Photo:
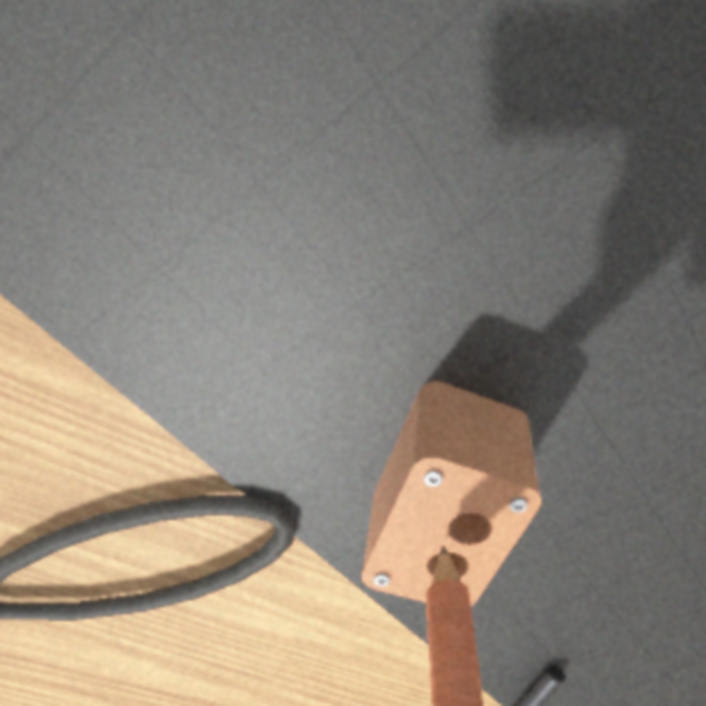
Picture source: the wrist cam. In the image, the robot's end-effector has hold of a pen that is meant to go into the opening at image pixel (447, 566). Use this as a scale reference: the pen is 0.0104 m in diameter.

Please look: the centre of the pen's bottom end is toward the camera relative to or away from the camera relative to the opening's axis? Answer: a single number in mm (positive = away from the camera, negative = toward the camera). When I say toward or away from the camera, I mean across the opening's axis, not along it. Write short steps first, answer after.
Leading end at (443, 547), opening at (447, 566)
Gap along the axis ≈ 2.5 mm
Pushed straight in, it lands at (443, 540)
Its miss has a component of 26.3 px toward the camera
Scale that way ≈ 2.59 px/mm
Offset = 26.3 / 2.59 = 10.2 mm
Answer: -10.2
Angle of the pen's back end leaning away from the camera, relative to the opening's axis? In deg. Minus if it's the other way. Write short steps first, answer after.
If it were straight, the pen would be seen about 46° from end-on
It's seen about 43° from end-on
Its back end leans 46 - 43 = 3° toward the camera, so its leading end points away from the camera
Answer: -3
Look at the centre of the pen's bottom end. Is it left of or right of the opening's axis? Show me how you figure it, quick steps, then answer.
Leading end at (443, 547), opening at (447, 566)
Gap along the axis ≈ 2.5 mm
Pushed straight in, it lands at (443, 540)
Its miss has a component of 4.9 px left
Scale that way ≈ 3.75 px/mm
Offset = 4.9 / 3.75 = 1.3 mm
Answer: Left
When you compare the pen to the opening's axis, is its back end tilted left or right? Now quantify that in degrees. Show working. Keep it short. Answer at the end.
Leading end at (443, 547)
30 mm back along its center line: (451, 639)
If it were straight, that would be at (441, 644)
The difference has a component of 10.2 px right
At about 4.51 px/mm, that's 10.2 / 4.51 = 2.3 mm
Its back end leans asin(2.3 / 30) = 4° that way, so its leading end points left
Answer: Right, 4°
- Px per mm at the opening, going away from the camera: 2.5
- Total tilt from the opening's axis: 5°
